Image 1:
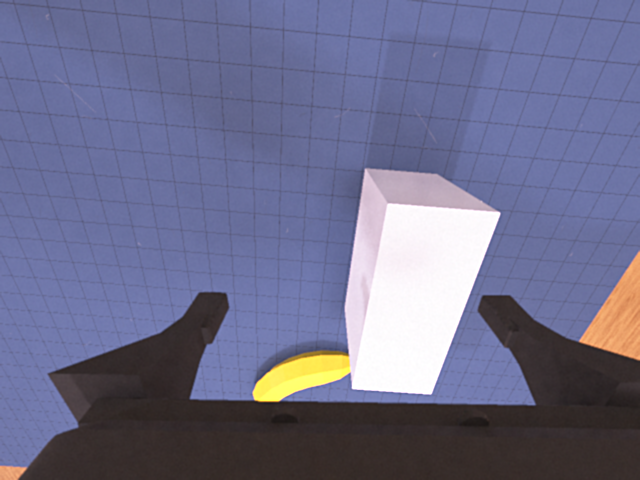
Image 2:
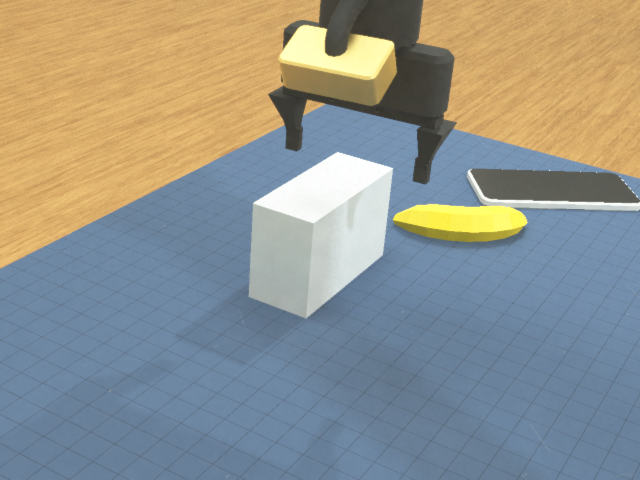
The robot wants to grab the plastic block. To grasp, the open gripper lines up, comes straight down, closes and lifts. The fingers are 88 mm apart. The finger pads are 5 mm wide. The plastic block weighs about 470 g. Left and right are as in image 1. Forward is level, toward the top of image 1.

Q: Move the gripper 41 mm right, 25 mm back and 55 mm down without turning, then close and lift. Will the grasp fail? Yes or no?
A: No

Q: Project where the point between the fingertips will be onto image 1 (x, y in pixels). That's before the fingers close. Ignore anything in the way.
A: (413, 275)

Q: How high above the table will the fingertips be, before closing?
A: 66 mm

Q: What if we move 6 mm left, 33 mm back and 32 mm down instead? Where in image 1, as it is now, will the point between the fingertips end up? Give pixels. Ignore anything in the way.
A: (331, 313)

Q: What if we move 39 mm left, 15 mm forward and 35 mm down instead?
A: (259, 222)
